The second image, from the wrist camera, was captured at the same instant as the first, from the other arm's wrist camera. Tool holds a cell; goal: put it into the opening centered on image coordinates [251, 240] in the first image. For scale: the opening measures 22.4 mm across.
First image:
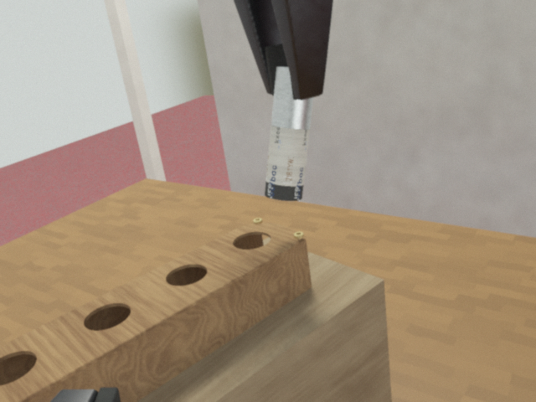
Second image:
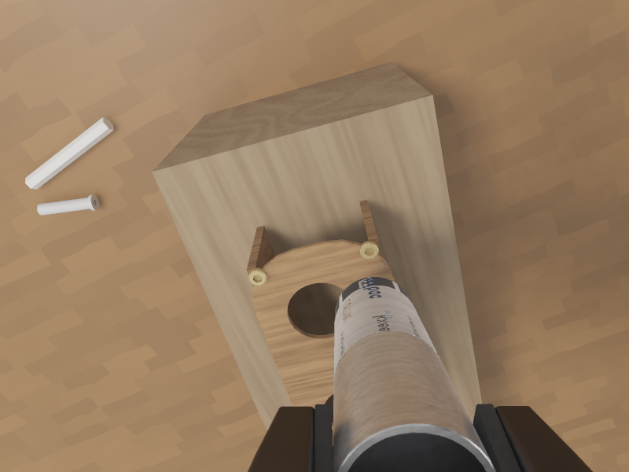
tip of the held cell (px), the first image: [283, 197]
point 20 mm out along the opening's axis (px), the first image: [246, 209]
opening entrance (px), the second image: [321, 311]
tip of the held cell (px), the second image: [373, 314]
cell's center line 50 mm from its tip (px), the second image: [396, 415]
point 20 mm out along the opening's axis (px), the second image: [322, 351]
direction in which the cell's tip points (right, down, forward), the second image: [0.04, -0.17, 0.98]
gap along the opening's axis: 26.0 mm
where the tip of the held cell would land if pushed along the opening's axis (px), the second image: [364, 265]
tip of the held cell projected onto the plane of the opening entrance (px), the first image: [289, 238]

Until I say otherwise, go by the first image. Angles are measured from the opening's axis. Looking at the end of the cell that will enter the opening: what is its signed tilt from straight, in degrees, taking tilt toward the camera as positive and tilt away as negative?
9°

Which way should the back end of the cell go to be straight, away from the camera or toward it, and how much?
Toward the camera, 9 degrees.

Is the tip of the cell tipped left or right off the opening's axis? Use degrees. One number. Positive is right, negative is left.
-14

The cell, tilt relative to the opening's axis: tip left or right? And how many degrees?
left, 14°

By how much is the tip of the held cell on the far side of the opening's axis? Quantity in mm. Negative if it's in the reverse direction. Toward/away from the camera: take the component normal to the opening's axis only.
-5.6

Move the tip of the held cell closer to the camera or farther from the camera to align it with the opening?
farther

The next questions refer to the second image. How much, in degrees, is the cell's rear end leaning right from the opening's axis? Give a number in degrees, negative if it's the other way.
-1
